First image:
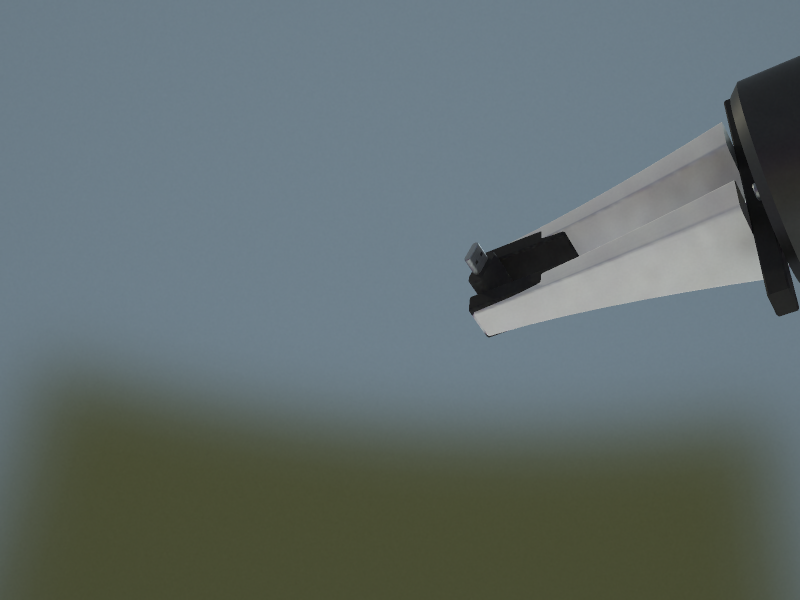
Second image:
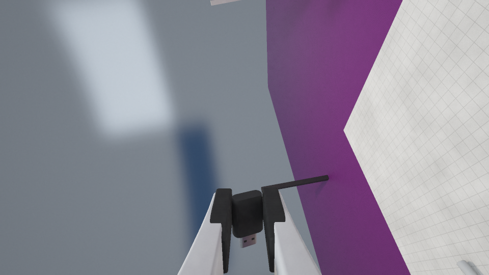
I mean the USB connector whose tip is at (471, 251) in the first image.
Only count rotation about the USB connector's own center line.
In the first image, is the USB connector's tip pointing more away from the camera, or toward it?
toward
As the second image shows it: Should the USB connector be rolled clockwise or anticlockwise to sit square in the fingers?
clockwise
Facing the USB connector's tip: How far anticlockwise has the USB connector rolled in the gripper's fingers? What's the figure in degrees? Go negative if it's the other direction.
-23.2
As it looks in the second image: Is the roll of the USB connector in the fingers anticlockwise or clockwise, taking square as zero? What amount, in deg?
anticlockwise, 23.2°
